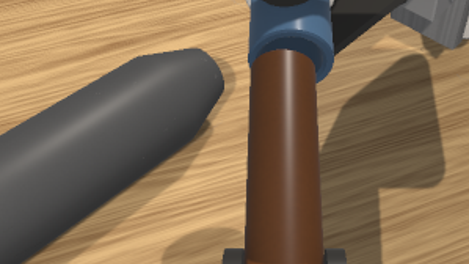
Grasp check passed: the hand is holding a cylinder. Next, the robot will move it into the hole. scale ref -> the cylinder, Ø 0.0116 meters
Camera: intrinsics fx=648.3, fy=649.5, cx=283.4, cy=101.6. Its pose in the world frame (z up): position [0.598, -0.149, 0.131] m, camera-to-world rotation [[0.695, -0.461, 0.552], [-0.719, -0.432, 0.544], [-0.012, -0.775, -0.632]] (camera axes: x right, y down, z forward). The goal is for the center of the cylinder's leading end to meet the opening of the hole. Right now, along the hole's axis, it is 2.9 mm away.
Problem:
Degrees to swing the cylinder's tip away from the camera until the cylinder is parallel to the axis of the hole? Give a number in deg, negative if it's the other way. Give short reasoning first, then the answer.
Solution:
If it were straight, the cylinder would be seen about 46° from end-on
It's seen about 50° from end-on
Its tail end leans 50 - 46 = 4° further from the camera, so its tip points nearer to the camera
Answer: 4
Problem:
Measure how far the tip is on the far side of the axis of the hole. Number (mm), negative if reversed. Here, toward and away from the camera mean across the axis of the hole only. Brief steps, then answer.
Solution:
Tip at (282, 67), hole at (290, 62)
Gap along the axis ≈ 2.9 mm
Pushed straight in, it lands at (282, 56)
Its miss has a component of 6.3 px nearer to the camera
Scale that way ≈ 3.88 px/mm
Offset = 6.3 / 3.88 = 1.6 mm
Answer: -1.6
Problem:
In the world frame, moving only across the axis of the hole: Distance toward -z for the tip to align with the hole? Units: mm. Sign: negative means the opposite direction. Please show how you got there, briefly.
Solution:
Move to the right ≈ 1.5 mm, along [0.69, -0.72, 0.00]
Move further from the camera ≈ 1.6 mm, along [0.12, 0.12, -0.99]
z: 1.5 × 0.0 + 1.6 × -0.99 = -1.6 mm
Answer: 1.6
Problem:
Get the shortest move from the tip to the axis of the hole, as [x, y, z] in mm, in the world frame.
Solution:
[1.2, -0.9, -1.6]
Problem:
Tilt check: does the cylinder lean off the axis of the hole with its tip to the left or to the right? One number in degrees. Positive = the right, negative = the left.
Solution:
0
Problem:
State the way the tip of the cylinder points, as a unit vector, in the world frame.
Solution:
[0.70, 0.68, 0.23]
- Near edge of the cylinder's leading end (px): (282, 49)
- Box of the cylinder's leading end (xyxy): [255, 49, 310, 85]
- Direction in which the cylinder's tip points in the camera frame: [-0.01, -0.80, 0.61]
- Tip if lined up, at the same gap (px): (291, 74)
